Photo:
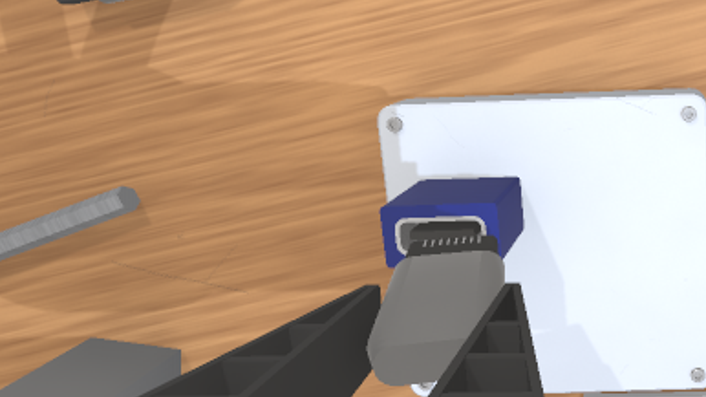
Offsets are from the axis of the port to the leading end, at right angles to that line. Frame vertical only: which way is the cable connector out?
Toward the bottom

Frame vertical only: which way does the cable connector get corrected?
Toward the top

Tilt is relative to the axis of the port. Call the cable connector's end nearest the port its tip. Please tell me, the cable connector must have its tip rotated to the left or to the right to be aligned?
To the right.

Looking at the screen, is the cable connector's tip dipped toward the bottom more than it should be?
No

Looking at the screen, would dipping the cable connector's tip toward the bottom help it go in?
Yes

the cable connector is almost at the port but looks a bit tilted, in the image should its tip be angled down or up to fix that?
its tip should be angled down.

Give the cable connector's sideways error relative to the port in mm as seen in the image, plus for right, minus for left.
+6.2 mm

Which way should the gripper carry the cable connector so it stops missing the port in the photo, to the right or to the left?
It should carry it to the left.

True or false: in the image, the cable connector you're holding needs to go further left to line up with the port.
True
